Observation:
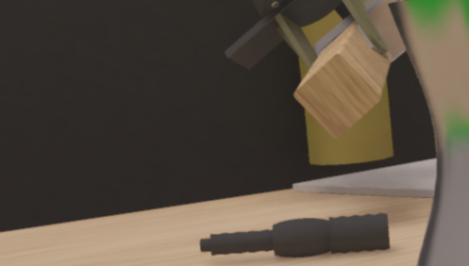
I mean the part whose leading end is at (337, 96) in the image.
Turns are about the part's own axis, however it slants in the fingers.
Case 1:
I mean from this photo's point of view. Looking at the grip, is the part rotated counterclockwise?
yes
